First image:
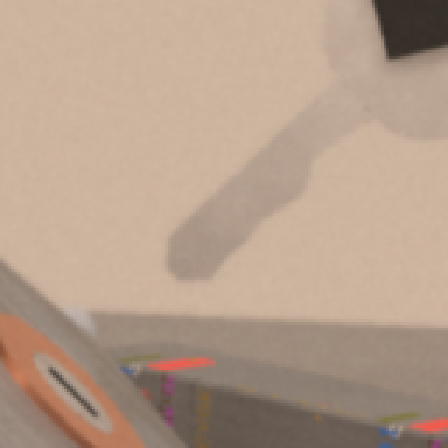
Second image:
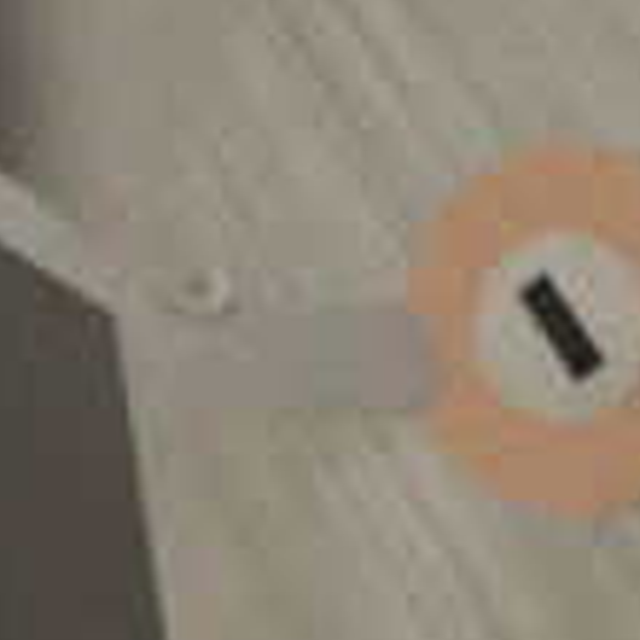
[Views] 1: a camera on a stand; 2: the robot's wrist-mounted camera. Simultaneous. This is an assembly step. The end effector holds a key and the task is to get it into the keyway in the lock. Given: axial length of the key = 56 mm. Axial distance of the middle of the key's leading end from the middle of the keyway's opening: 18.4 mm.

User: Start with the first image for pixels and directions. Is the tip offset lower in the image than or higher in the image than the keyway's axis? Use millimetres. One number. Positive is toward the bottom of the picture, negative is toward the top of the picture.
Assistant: -2.0

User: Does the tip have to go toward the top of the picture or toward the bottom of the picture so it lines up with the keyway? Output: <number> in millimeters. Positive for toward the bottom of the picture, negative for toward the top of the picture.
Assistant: 2.0

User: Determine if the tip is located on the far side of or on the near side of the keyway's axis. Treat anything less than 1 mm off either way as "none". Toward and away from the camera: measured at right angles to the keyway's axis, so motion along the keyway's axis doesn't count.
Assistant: Far side

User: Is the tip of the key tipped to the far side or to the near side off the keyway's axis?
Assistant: Near side

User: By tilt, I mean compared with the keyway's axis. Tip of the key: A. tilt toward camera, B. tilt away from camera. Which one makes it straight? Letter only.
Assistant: B
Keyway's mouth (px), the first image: [73, 392]
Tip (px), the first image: [173, 275]
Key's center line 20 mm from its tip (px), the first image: [292, 163]
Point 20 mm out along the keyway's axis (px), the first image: [192, 279]
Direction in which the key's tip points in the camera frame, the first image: [-0.71, 0.68, -0.14]
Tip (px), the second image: [430, 353]
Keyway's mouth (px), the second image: [561, 326]
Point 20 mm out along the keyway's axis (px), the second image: [423, 312]
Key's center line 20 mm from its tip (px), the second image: [243, 356]
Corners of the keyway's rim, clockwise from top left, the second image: [515, 293], [545, 269], [608, 361], [577, 385]
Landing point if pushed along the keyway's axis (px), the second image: [556, 363]
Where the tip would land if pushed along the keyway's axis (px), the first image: [63, 378]
